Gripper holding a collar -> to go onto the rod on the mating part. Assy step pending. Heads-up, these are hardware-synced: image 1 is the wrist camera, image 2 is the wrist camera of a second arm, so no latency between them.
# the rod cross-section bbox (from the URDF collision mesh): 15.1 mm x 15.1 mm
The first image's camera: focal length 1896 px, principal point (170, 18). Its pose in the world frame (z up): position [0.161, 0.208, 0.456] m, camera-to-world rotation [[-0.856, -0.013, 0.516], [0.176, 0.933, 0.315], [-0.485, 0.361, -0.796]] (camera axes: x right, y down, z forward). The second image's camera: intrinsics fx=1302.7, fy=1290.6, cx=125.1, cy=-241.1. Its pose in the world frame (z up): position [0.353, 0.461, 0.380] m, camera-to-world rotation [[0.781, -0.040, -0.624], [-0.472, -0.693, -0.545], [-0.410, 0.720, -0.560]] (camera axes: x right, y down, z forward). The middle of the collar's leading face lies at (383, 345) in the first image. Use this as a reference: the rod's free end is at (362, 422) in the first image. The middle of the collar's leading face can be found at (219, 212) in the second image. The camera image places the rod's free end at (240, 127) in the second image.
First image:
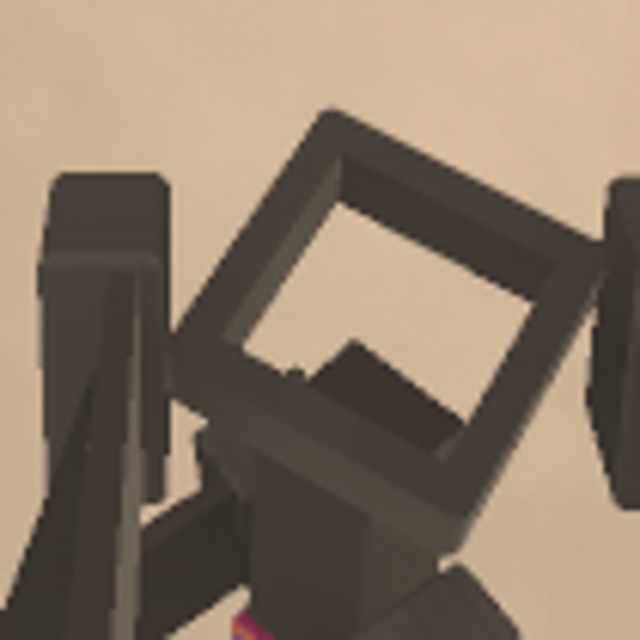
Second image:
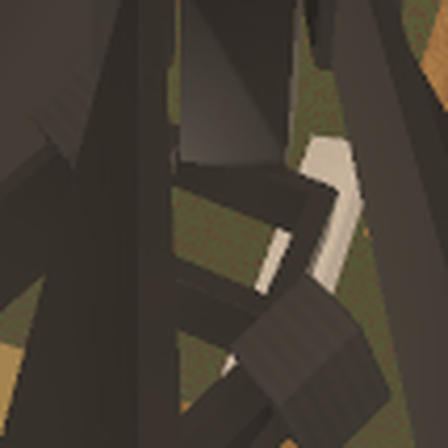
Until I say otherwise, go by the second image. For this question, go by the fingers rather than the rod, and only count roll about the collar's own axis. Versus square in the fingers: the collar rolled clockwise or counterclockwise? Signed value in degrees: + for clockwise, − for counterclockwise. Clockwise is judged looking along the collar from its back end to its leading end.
31
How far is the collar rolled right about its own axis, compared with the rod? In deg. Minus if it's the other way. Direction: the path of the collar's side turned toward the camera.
-12
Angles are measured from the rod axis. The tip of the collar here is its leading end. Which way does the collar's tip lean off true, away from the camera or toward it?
Away
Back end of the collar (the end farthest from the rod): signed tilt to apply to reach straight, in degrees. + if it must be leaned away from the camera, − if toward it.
8°
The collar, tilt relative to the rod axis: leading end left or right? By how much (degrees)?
right, 8°
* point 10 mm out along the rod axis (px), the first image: (369, 364)
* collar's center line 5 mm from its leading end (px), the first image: (387, 321)
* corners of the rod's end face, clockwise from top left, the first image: (258, 423), (354, 337), (466, 421), (371, 515)
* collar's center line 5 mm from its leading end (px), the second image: (214, 236)
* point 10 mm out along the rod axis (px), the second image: (238, 172)
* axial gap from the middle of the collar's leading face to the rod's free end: 17.5 mm
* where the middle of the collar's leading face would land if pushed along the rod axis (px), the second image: (220, 135)
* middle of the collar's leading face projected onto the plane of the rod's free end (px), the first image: (369, 450)
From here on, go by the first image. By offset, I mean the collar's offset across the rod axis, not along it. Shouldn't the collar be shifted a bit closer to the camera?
No
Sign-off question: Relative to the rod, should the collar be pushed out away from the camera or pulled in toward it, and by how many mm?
Out away from the camera, 3.1 mm
